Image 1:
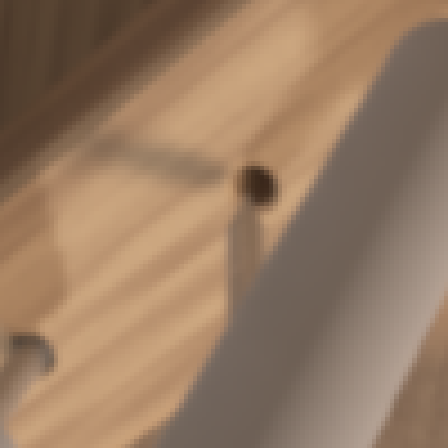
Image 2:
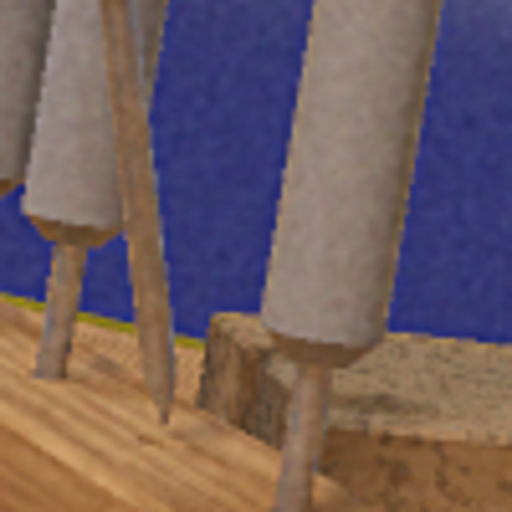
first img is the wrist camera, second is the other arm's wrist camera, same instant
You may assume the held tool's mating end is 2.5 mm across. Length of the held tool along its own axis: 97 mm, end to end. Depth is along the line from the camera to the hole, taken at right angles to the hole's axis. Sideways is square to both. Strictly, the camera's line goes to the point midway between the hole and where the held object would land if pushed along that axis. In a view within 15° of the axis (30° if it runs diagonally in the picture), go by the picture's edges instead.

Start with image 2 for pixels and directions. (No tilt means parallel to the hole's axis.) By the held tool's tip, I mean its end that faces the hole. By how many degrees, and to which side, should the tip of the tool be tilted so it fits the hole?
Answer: 14.7° to the left
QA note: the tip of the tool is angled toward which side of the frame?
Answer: Right
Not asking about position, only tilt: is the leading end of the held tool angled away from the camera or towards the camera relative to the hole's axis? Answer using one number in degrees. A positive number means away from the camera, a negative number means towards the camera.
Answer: +12.9
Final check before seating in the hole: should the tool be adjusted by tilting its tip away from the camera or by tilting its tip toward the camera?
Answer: It should be adjusted by tilting its tip 12.9° toward the camera.
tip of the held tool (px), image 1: [247, 195]
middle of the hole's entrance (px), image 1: [252, 188]
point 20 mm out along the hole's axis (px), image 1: [150, 348]
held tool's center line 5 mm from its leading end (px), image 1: [246, 246]
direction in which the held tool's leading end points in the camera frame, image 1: [0.00, -0.72, 0.69]
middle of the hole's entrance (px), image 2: [160, 441]
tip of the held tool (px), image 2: [165, 424]
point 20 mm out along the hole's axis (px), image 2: [206, 173]
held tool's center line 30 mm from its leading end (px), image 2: [120, 32]
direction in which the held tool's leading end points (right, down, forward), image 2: [0.05, 0.95, 0.31]
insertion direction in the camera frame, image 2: [-0.18, 0.98, 0.06]
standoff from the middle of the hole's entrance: 1.3 mm
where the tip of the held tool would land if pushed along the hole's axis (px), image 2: [162, 442]
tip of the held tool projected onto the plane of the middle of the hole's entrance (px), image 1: [253, 185]
